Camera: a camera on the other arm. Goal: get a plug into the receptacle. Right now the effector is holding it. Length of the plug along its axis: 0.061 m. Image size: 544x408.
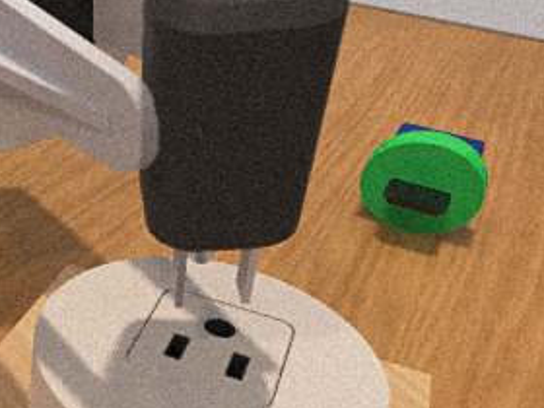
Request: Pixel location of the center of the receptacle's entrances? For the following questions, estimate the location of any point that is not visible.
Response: [213, 342]
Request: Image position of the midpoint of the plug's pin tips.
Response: [205, 277]
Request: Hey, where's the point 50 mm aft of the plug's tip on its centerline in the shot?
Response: [234, 37]
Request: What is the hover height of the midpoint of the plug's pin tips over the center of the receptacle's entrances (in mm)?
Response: 15 mm
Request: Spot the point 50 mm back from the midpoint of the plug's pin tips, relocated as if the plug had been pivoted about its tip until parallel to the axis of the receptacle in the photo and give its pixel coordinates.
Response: [270, 15]
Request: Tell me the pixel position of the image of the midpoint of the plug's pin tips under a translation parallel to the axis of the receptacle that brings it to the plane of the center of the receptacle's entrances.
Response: [191, 335]
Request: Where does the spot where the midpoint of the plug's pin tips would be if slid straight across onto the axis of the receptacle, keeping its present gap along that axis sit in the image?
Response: [229, 284]
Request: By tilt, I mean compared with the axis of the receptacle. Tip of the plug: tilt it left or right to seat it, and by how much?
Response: Left by 4.8°
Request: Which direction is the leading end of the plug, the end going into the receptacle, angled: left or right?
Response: right
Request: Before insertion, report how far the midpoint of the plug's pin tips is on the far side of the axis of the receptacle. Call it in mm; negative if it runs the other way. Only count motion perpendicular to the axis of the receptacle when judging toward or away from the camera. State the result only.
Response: 1
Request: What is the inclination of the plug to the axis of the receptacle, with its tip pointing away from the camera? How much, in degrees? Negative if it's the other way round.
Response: 12.7
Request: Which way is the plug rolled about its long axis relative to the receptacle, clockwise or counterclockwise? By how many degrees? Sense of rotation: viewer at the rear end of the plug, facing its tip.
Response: Counterclockwise, 25.0°
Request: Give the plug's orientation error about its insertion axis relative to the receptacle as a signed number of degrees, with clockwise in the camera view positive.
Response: -25.0°
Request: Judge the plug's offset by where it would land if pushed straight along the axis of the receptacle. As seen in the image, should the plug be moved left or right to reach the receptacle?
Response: Right
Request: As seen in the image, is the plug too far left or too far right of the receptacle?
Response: Too far left
